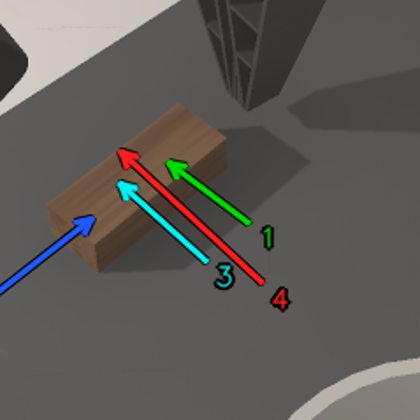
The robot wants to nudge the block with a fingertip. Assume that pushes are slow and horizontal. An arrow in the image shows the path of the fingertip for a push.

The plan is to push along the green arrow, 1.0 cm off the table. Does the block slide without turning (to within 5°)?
No

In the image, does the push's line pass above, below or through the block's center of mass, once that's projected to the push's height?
Above it

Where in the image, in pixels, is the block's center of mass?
[139, 185]

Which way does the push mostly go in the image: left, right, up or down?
left

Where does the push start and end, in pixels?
From [248, 222] to [169, 163]
